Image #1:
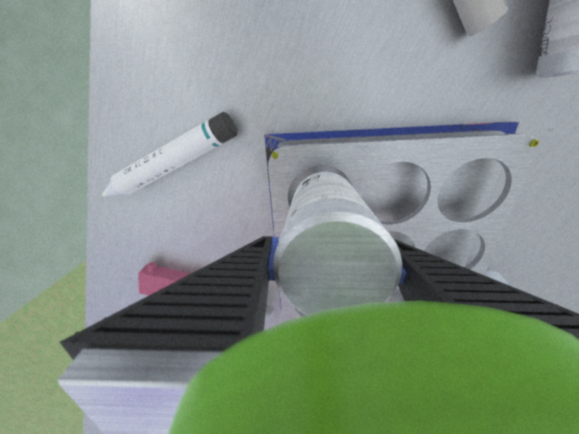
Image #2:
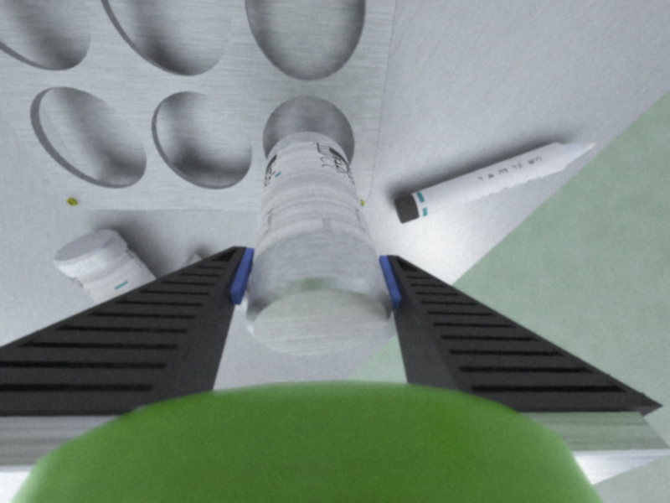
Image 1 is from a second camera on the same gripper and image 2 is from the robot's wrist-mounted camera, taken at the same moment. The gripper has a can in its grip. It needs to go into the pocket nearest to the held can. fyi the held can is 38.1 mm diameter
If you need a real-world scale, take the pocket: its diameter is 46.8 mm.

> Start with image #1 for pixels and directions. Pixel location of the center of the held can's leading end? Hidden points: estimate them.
(323, 201)

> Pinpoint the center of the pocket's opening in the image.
(320, 197)

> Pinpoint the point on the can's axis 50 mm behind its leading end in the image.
(329, 234)

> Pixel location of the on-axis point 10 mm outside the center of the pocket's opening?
(321, 203)

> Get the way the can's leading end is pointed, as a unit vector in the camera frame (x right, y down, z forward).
[0.10, -0.33, 0.94]

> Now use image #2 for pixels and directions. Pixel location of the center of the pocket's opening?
(309, 148)

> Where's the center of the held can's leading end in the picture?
(307, 171)

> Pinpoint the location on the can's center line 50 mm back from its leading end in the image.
(314, 246)

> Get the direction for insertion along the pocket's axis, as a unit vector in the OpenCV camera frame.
[-0.06, -0.62, 0.78]

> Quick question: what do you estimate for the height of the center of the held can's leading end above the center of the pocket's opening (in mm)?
18.9 mm

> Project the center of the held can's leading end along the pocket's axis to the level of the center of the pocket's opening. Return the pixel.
(308, 157)

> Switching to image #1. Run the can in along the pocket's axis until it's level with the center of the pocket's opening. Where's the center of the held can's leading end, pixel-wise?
(321, 191)

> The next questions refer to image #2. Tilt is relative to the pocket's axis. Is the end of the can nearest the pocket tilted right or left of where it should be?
left

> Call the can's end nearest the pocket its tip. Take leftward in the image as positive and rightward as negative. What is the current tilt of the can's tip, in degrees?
4°

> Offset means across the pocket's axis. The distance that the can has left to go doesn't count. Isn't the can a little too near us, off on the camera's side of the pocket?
No

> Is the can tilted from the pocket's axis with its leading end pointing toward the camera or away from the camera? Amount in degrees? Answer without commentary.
Toward, 7°

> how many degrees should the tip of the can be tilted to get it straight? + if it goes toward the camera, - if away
-7°

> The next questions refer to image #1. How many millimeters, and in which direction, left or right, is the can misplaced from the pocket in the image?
1.7 mm, right

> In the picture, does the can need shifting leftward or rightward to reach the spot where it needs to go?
It needs shifting leftward.
